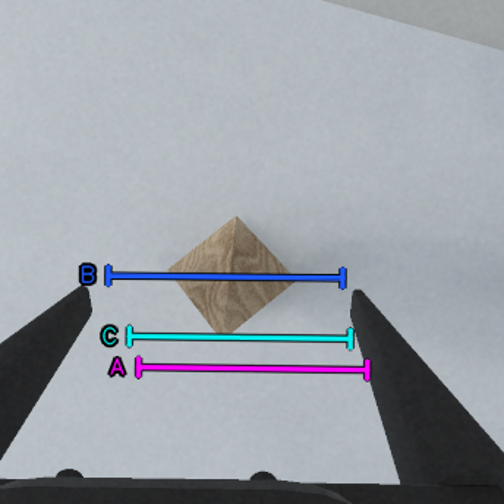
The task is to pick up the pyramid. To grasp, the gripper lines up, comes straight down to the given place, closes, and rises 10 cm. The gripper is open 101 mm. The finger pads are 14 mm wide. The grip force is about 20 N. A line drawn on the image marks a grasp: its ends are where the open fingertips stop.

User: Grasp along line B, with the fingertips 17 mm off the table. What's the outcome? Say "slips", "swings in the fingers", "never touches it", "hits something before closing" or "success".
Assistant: slips
